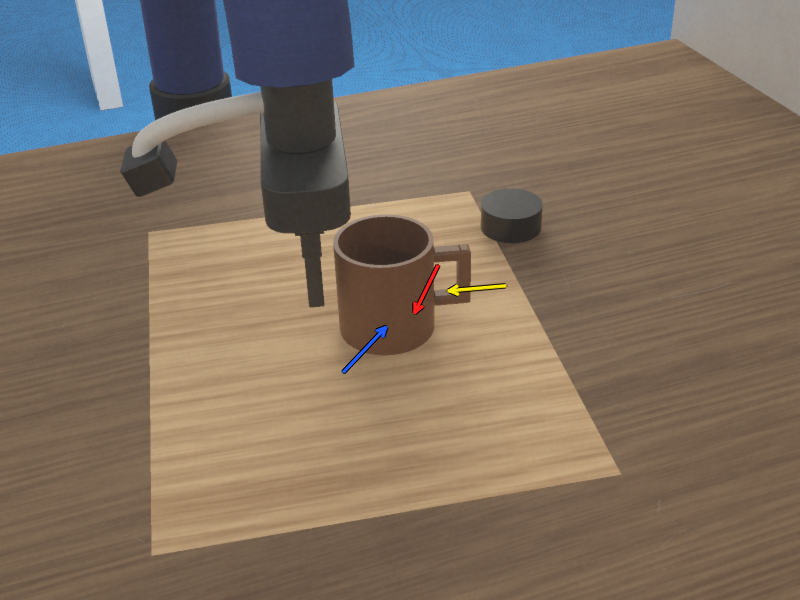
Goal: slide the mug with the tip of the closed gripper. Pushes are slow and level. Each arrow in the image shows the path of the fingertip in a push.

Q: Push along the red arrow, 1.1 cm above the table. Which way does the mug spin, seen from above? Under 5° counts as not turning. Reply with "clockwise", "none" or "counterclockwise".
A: clockwise

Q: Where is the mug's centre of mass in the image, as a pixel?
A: [393, 289]
